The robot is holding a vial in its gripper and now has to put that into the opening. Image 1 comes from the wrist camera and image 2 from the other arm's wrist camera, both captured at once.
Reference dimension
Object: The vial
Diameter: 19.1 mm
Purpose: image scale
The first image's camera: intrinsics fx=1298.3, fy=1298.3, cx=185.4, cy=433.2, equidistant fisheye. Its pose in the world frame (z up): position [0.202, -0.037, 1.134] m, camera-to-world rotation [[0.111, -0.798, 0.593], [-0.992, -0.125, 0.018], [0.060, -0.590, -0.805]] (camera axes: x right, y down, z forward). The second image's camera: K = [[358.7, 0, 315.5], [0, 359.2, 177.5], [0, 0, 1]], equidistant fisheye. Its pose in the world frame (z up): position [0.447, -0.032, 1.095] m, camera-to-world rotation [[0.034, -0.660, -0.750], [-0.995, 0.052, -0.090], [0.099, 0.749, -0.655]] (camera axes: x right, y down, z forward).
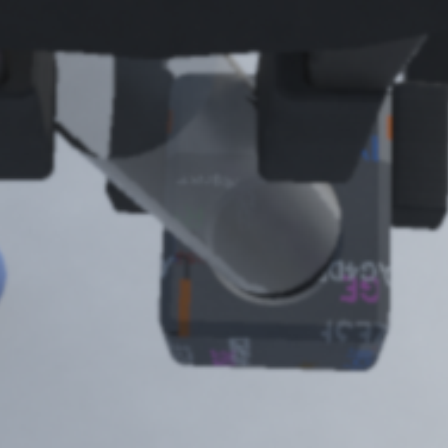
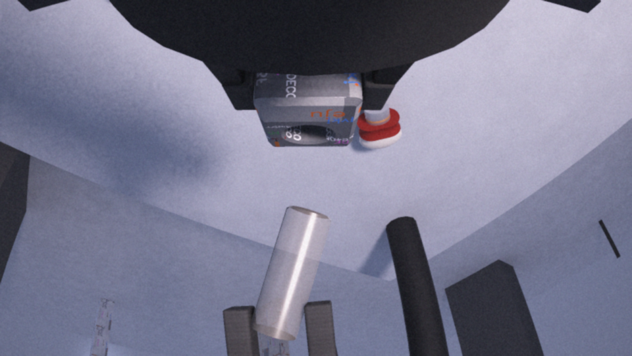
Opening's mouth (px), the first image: [273, 238]
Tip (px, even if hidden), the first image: [273, 228]
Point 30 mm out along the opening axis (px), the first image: [273, 171]
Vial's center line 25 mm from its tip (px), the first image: [213, 162]
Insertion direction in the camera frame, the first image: [0.07, 0.16, 0.98]
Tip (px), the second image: [309, 212]
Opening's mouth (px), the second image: [308, 135]
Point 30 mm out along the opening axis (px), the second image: [308, 209]
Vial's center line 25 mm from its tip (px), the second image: [291, 271]
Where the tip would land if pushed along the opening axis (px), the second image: [309, 142]
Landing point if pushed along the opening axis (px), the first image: [274, 288]

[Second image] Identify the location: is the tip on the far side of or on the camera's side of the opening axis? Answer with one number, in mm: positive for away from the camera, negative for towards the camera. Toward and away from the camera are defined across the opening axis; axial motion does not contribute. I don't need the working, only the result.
8.3

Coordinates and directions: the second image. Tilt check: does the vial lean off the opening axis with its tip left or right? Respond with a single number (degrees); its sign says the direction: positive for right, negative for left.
17

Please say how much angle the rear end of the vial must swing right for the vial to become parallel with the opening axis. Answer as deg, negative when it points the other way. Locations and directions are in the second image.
17
